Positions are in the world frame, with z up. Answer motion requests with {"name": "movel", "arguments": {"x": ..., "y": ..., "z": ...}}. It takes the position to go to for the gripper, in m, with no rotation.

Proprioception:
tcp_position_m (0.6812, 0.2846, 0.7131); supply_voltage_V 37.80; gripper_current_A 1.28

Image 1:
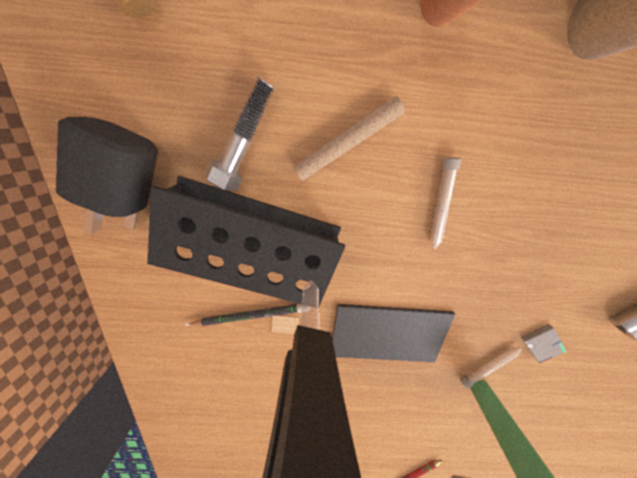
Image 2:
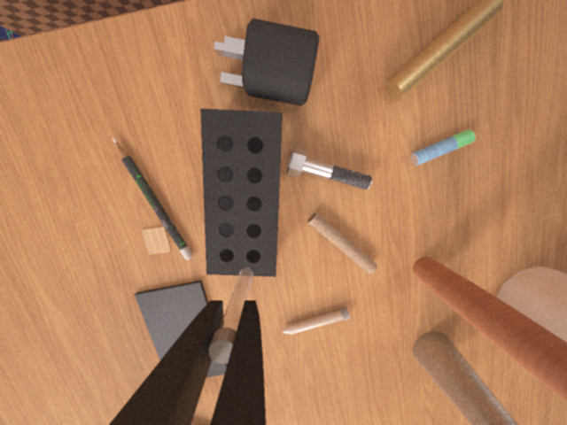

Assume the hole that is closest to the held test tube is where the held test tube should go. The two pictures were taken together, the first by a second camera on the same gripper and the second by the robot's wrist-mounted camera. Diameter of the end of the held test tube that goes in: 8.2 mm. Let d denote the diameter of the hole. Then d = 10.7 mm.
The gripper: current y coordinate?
0.2846

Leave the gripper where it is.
{"name": "movel", "arguments": {"x": 0.6812, "y": 0.2846, "z": 0.7131}}
